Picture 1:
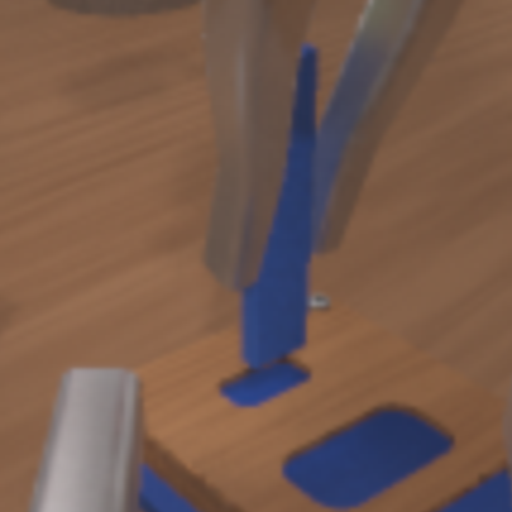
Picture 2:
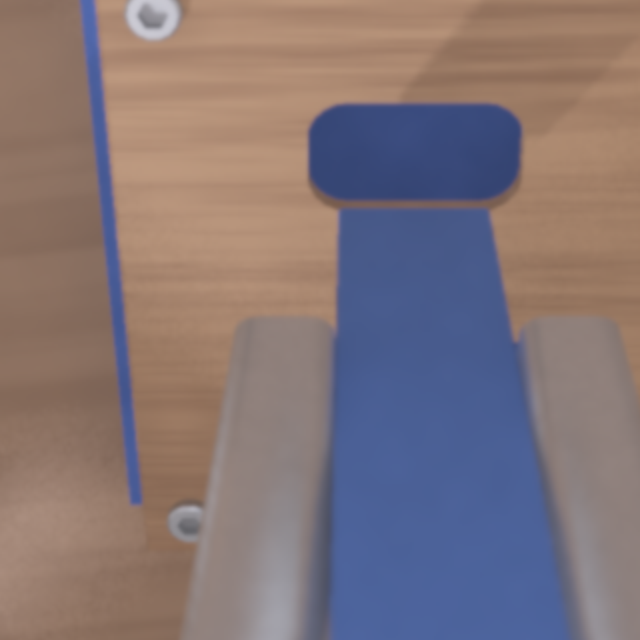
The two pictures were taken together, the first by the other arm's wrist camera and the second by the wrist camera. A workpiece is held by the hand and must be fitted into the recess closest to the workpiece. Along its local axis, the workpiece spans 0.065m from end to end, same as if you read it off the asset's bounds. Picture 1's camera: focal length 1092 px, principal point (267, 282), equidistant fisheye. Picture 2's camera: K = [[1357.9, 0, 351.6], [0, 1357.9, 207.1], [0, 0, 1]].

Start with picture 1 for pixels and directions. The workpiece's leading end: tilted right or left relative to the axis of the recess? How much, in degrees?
0°
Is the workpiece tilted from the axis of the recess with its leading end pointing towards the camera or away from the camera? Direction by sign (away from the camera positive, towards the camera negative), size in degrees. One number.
0
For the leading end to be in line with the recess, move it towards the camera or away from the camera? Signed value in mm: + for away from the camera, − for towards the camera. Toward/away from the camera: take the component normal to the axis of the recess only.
2.6
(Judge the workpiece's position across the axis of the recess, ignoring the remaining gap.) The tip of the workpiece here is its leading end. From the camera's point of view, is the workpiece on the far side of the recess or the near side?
The near side
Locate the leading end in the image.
(274, 354)
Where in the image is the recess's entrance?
(265, 380)
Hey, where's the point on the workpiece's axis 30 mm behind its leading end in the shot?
(277, 225)
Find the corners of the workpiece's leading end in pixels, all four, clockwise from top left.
(244, 362), (292, 340), (303, 347), (255, 370)
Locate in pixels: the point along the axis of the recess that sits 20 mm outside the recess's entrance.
(267, 299)
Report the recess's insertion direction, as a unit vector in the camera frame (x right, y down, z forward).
[-0.02, 0.86, 0.51]
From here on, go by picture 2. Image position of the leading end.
(413, 227)
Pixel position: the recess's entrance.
(415, 158)
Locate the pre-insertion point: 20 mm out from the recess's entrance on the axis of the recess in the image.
(425, 262)
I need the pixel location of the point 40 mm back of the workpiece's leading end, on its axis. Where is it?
(436, 514)
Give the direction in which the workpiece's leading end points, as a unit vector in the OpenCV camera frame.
[0.00, -0.47, 0.88]
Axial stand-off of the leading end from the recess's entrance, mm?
8.4 mm
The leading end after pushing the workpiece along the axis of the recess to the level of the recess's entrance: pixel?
(409, 185)
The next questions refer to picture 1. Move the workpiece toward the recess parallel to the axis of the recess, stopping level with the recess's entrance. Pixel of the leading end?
(273, 387)
